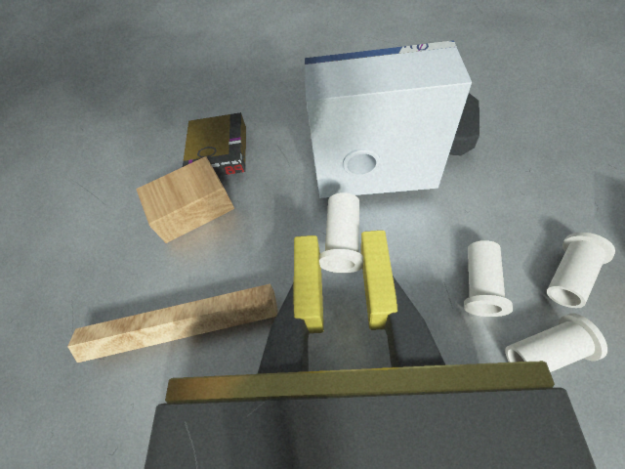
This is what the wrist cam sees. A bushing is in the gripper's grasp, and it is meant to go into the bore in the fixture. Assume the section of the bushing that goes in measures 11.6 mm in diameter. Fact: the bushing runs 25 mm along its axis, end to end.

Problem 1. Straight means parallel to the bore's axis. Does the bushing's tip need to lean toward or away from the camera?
It needs to lean away from the camera.
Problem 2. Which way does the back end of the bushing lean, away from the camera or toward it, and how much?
Away from the camera, 3 degrees.
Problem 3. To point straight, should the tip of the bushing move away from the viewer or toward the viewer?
away
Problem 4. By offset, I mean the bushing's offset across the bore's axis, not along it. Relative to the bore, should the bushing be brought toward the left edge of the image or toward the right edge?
It should be brought toward the right edge.
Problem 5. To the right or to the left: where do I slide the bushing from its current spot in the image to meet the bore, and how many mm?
To the right, 8.5 mm
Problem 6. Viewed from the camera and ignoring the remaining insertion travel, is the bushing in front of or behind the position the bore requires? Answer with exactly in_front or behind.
in_front
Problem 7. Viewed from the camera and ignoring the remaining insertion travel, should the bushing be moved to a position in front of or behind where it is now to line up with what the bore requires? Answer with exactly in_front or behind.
behind
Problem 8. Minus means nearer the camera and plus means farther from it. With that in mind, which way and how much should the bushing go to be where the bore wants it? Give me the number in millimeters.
+2.9 mm
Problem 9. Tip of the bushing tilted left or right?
Right
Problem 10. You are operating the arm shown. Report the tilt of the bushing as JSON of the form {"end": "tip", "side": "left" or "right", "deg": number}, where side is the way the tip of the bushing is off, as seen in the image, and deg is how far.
{"end": "tip", "side": "right", "deg": 6}
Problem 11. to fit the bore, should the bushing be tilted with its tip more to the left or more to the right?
left
